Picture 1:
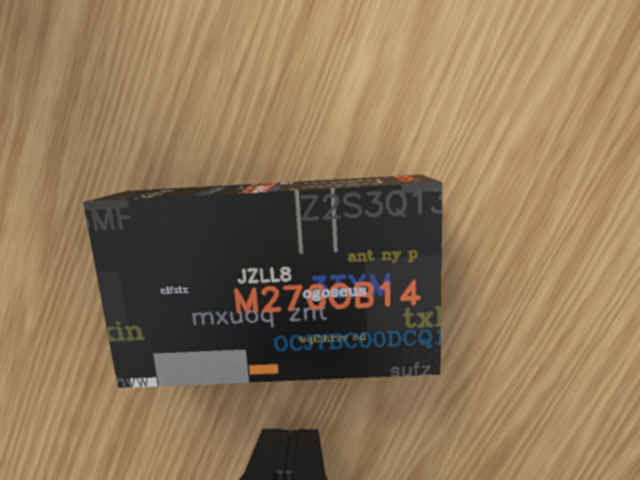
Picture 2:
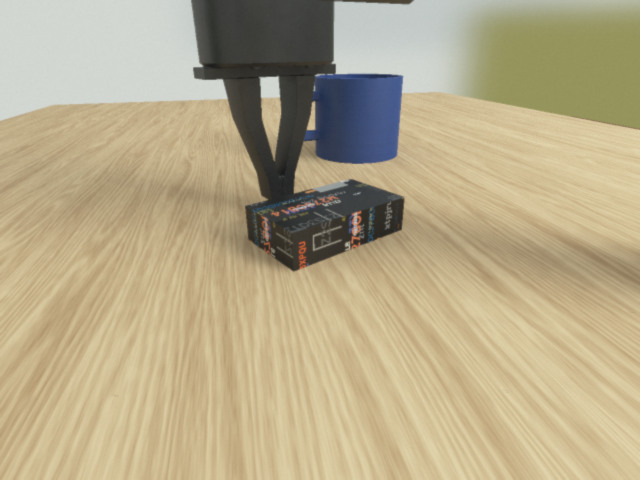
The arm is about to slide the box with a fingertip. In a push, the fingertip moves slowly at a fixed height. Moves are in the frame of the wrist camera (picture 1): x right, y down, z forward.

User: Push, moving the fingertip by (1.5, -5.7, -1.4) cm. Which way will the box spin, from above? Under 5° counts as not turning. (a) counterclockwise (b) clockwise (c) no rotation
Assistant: a
